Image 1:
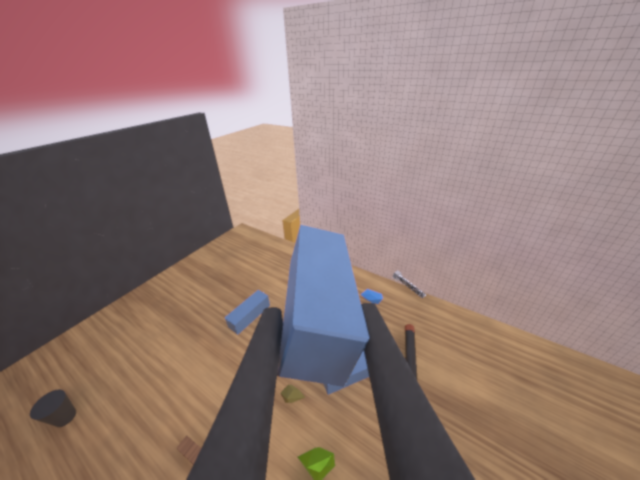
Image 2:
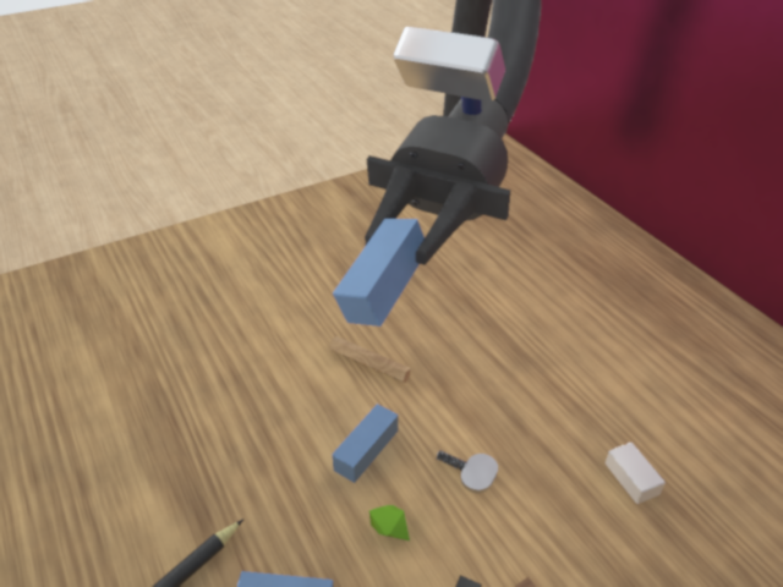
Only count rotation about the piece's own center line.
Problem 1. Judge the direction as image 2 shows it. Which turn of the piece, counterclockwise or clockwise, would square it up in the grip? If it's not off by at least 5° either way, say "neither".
clockwise
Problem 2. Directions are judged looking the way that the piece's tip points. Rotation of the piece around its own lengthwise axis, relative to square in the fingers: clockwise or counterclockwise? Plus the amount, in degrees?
clockwise, 18°
